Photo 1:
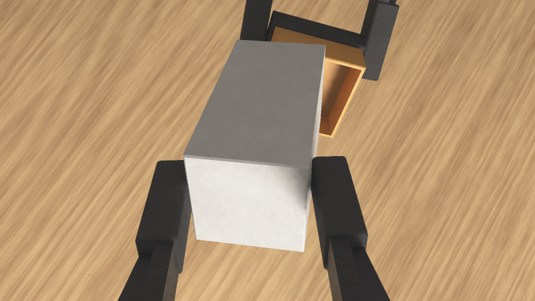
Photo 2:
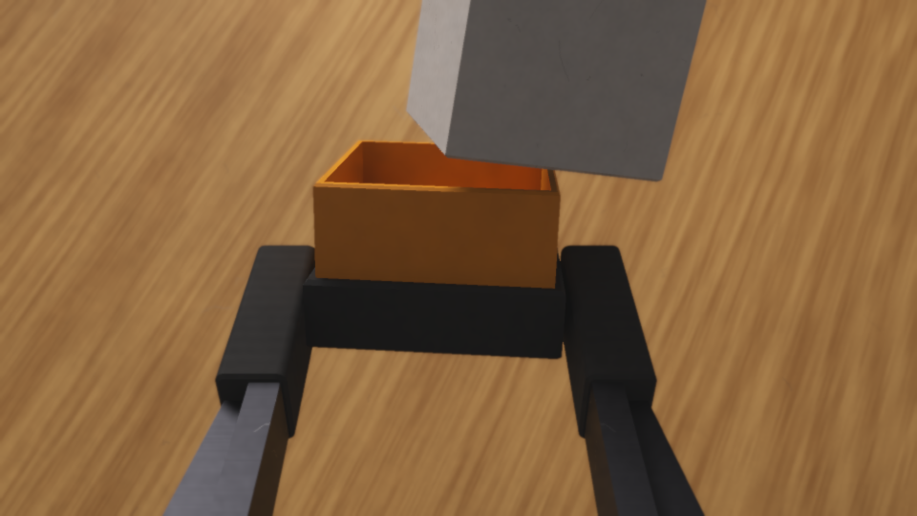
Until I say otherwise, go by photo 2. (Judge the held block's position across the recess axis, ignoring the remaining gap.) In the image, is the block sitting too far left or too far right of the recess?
Right

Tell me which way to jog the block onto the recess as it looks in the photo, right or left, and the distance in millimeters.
Left, 11.5 millimeters

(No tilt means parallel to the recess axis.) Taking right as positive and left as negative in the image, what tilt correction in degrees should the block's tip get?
8.1°

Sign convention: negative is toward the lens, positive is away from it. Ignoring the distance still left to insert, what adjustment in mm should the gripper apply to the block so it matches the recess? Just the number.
6.1
